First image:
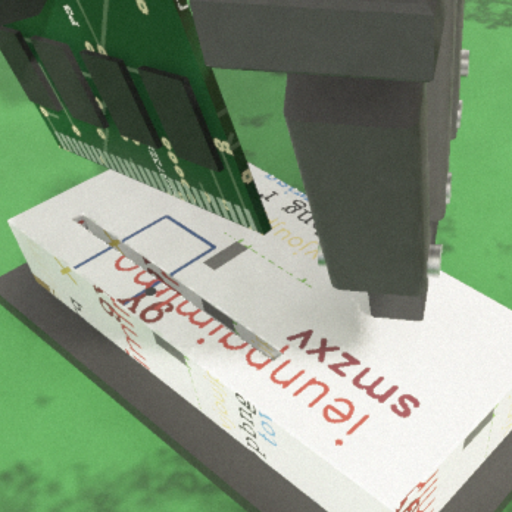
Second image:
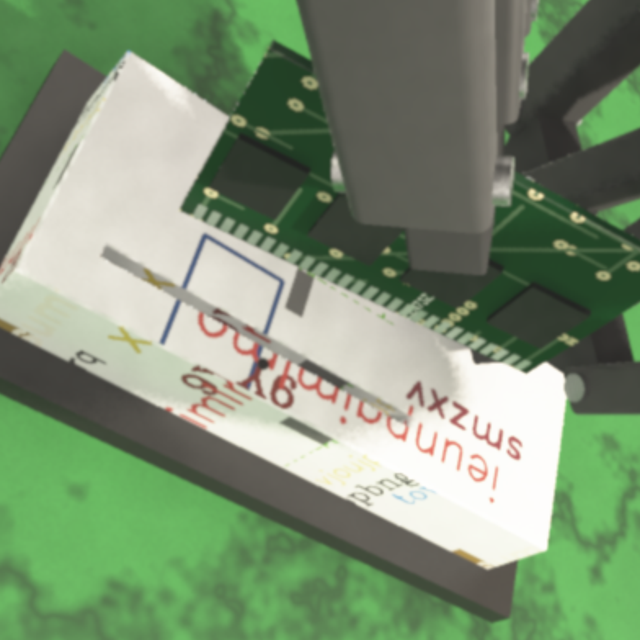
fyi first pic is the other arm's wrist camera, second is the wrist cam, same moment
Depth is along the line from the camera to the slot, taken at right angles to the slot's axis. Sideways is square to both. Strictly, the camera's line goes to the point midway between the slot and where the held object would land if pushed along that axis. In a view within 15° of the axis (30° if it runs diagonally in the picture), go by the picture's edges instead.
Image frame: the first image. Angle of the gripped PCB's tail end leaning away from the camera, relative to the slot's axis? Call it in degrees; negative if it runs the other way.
7

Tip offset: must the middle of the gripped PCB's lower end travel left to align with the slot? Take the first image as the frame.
Yes

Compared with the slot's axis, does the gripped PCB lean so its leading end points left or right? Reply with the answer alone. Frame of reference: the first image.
Right

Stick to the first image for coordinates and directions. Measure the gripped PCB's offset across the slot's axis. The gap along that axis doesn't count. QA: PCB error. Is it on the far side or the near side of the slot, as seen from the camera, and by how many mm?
Near side, 2.1 mm

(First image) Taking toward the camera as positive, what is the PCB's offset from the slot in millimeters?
2.1 mm
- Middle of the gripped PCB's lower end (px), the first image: [153, 184]
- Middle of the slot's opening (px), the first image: [169, 280]
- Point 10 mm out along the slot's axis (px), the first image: [157, 238]
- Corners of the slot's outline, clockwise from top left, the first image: [73, 219], [83, 214], [281, 351], [272, 359]
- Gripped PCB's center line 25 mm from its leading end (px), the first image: [75, 27]
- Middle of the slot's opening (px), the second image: [269, 342]
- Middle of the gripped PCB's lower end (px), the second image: [364, 293]
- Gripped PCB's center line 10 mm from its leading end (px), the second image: [392, 265]
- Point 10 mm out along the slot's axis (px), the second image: [303, 319]
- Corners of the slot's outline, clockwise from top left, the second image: [108, 244], [410, 414], [408, 426], [102, 256]
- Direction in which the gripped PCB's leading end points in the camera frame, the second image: [-0.48, 0.36, 0.80]
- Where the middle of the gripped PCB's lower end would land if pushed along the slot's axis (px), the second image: [284, 347]
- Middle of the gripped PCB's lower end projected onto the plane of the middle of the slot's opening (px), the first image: [181, 285]
